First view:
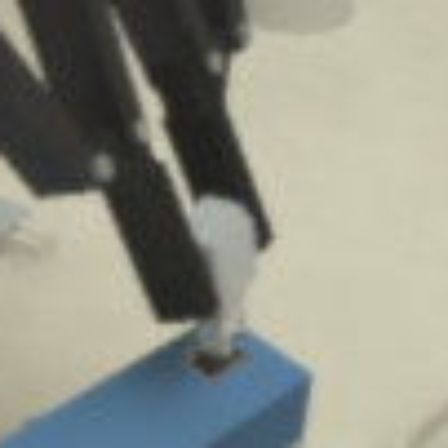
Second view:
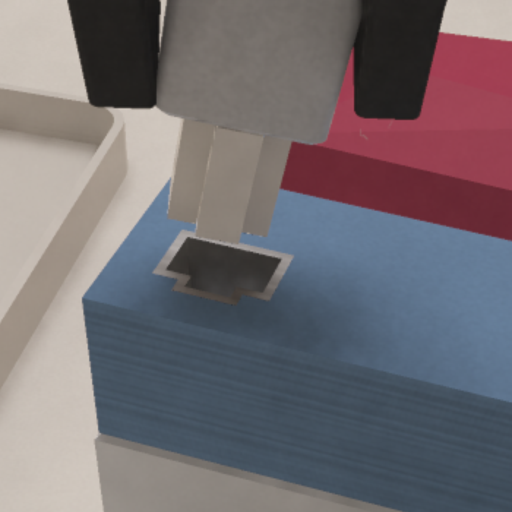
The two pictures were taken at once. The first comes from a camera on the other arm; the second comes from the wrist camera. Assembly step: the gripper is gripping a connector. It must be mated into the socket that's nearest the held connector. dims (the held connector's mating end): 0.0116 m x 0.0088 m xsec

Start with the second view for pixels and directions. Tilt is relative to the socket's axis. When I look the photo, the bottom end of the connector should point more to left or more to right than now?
right
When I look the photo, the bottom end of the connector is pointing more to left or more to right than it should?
left
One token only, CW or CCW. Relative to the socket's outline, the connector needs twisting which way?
CW
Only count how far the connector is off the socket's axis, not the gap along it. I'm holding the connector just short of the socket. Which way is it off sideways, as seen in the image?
Left.
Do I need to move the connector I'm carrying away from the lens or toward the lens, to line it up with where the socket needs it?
I need to move it toward the lens.
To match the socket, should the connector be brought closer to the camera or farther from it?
Closer
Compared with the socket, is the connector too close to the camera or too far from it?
Too far
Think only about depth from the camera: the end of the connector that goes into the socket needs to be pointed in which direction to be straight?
Toward the camera
